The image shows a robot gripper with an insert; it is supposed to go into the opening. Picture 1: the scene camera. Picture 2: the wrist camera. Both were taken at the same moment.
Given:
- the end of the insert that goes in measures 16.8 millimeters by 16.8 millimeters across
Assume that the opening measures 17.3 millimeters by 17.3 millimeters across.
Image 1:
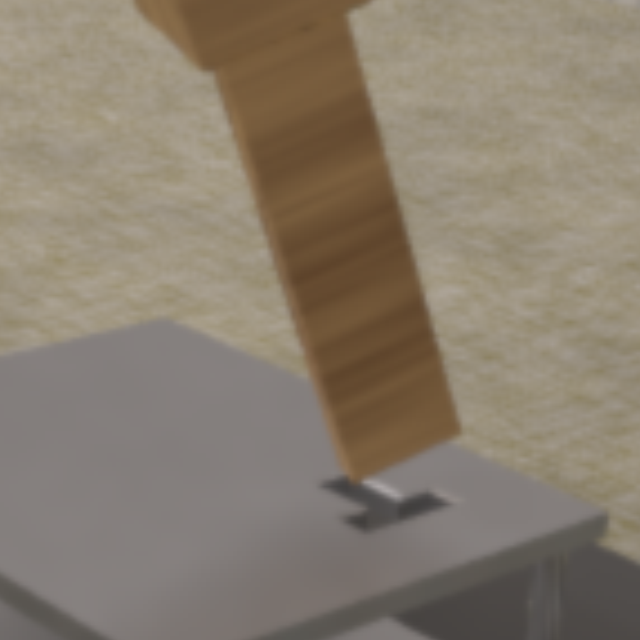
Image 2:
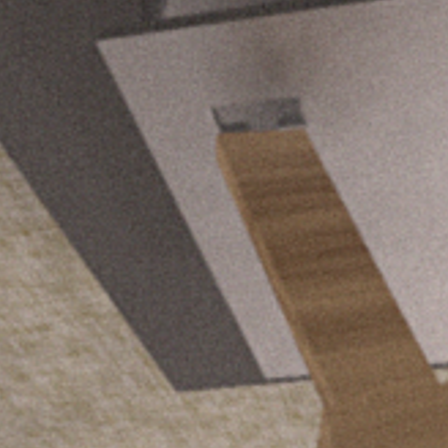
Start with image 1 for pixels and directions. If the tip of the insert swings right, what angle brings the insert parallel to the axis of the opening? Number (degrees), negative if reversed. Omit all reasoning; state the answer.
-16
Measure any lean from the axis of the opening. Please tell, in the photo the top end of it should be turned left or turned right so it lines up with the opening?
right
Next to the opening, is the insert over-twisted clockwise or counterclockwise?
clockwise
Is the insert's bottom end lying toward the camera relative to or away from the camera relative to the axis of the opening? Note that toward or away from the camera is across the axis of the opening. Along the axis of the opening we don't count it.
Toward
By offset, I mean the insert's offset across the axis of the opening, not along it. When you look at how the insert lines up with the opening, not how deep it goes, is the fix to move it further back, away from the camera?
Yes
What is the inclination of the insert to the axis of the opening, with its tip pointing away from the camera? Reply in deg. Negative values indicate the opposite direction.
14
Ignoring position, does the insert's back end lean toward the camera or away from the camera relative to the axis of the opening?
Toward
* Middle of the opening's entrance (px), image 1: (371, 495)
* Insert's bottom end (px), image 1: (384, 431)
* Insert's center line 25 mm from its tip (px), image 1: (339, 284)
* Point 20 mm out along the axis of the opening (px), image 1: (378, 365)
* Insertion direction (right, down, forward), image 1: [-0.05, 0.90, 0.43]
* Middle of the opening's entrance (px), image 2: (265, 143)
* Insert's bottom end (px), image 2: (259, 171)
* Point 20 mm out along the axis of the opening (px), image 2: (259, 215)
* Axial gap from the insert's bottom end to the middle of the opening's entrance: 10.7 mm
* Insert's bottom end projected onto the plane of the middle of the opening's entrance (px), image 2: (263, 134)
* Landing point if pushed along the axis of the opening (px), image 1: (380, 500)
